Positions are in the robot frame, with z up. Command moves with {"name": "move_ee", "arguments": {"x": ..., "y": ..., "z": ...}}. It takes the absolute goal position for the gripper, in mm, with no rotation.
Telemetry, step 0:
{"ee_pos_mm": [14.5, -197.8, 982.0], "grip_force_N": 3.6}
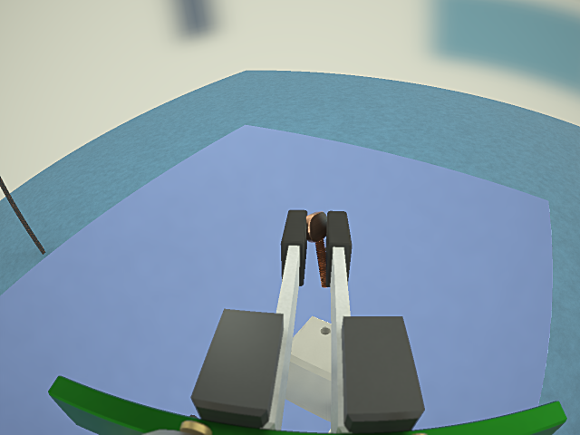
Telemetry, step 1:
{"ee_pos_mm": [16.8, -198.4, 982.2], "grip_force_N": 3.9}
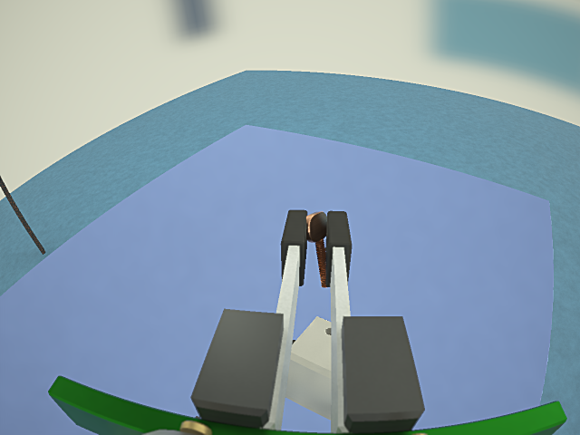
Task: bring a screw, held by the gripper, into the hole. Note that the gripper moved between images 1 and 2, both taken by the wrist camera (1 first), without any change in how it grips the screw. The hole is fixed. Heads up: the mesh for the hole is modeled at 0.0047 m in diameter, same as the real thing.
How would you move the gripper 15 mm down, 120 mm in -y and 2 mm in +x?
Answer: {"name": "move_ee", "arguments": {"x": 18.8, "y": -318.4, "z": 967.2}}
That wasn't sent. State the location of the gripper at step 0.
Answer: [14.5, -197.8, 982.0]
